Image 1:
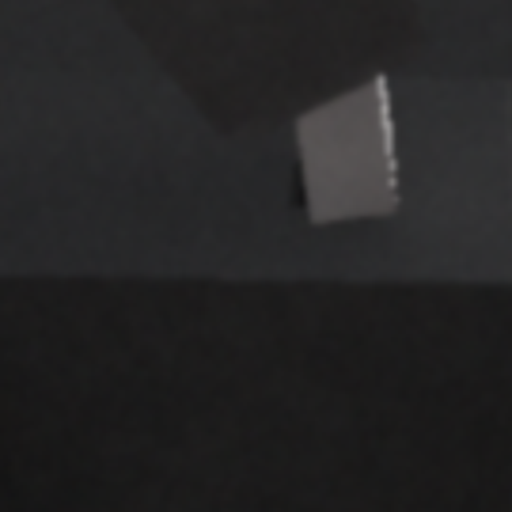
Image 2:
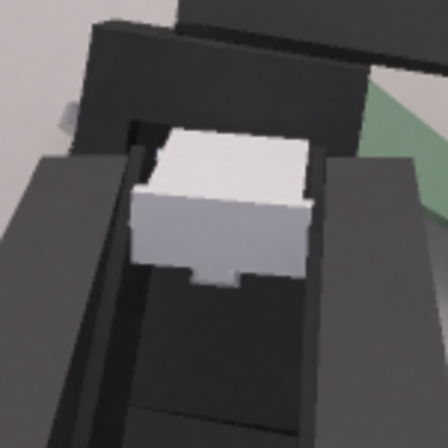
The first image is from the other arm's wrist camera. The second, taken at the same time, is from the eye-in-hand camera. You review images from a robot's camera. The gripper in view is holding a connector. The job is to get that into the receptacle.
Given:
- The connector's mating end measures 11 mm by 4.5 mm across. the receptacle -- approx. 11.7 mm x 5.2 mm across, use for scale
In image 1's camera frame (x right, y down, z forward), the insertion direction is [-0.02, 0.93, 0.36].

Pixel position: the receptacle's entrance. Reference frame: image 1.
[340, 157]
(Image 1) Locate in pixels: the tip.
[351, 171]
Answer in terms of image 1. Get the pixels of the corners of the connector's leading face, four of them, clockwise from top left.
[308, 128], [387, 118], [397, 216], [312, 227]
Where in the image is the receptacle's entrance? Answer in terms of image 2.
[196, 162]
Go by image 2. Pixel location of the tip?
[238, 161]
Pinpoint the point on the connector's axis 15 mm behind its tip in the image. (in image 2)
[226, 207]
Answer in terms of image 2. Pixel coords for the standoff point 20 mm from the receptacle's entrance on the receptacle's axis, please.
[176, 190]
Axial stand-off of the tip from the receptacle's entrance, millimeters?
1.1 mm
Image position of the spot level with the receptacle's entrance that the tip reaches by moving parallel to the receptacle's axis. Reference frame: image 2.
[239, 160]
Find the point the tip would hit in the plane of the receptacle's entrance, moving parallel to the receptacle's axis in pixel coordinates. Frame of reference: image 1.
[351, 188]
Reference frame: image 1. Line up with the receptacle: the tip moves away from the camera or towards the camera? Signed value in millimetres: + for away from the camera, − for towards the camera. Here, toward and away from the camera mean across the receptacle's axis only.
3.5
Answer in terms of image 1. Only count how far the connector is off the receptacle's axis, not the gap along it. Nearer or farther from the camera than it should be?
nearer
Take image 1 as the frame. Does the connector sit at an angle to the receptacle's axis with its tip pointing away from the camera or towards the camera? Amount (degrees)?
0 degrees
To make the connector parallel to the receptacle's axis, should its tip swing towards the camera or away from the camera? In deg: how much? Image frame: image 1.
0 degrees
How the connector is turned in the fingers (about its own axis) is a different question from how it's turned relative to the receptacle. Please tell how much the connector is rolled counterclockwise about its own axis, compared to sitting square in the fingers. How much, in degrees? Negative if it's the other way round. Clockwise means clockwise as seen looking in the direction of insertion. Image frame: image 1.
-5
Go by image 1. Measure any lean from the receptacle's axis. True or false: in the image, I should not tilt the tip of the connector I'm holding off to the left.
False
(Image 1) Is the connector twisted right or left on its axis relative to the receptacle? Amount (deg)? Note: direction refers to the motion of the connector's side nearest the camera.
4 degrees right
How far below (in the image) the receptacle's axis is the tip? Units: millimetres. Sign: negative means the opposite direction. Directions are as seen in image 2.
-0.2
